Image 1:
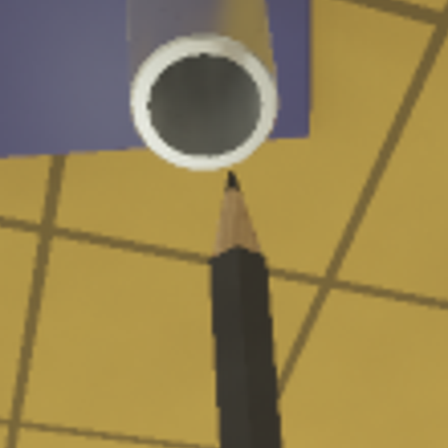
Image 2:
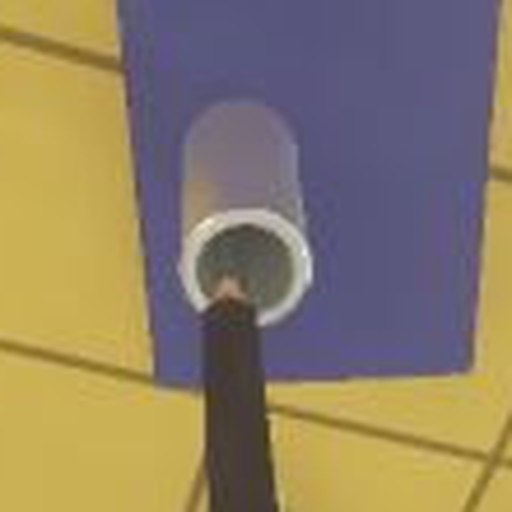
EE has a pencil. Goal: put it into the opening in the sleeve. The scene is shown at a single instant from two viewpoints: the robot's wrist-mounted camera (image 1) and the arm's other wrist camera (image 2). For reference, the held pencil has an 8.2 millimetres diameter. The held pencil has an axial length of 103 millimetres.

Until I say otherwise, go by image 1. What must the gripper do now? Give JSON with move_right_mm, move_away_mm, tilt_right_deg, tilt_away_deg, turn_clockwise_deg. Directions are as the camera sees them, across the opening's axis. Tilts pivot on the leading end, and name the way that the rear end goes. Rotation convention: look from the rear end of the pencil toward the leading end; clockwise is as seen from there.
{"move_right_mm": -2.6, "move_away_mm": -3.8, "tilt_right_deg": 1, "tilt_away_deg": -3, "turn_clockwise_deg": 0}
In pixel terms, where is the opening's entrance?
(204, 108)
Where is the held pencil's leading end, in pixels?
(231, 173)
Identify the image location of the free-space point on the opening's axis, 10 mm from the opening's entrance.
(209, 161)
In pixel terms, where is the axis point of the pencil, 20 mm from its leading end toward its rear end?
(240, 295)
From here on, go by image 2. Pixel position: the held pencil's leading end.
(226, 273)
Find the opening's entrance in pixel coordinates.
(245, 271)
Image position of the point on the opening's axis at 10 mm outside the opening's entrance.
(246, 303)
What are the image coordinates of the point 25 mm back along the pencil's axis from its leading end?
(231, 355)
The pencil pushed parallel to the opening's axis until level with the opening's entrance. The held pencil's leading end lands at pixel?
(225, 248)
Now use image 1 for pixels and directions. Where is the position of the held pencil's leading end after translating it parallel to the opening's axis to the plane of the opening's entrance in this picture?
(227, 132)
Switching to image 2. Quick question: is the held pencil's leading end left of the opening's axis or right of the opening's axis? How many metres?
0.003 m left
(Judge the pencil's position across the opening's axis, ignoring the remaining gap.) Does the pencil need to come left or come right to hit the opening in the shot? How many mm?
Right, 3 mm
